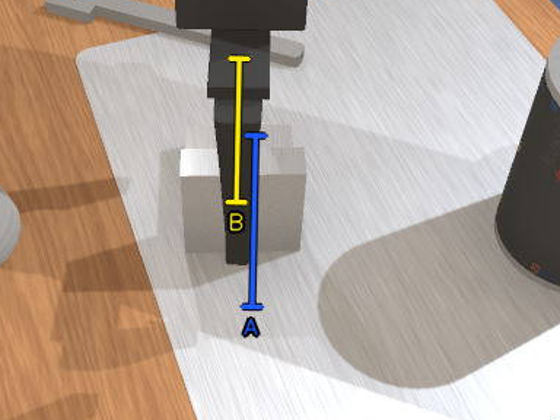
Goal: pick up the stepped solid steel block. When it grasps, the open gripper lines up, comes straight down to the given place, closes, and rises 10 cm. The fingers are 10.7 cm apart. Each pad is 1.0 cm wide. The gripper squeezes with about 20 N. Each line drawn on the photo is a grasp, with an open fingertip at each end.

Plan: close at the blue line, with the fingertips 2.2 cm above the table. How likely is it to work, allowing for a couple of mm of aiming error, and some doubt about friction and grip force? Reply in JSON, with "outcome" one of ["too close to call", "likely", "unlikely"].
{"outcome": "likely"}
